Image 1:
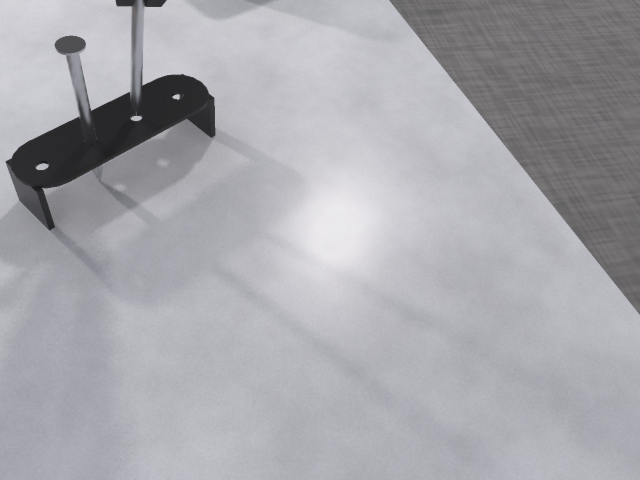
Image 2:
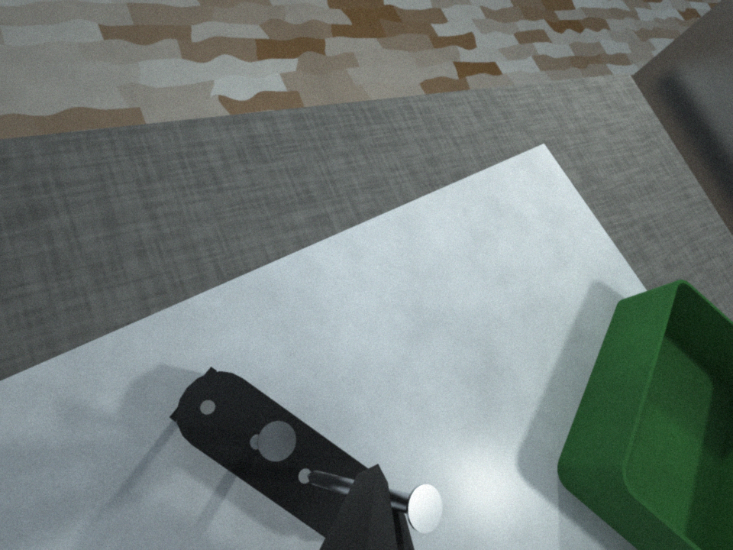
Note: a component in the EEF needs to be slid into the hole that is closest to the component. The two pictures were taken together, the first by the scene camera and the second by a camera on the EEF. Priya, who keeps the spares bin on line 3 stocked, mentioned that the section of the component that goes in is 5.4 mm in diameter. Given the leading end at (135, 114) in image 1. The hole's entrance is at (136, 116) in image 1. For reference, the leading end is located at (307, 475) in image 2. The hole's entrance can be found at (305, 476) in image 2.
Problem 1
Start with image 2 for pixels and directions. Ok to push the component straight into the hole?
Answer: No. Swing the component's tail end 11 degrees left and 3 degrees toward the top of the picture, pivoting on its leading end. Then slide it straight in.
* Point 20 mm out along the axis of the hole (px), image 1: (131, 83)
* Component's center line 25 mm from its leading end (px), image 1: (136, 66)
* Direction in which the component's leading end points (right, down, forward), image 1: [-0.19, 0.75, 0.63]
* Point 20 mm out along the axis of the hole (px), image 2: (316, 479)
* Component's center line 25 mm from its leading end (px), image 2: (334, 483)
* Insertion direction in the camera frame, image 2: [-0.35, 0.34, 0.87]
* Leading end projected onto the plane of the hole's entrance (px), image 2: (306, 475)
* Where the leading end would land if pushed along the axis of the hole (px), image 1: (135, 116)
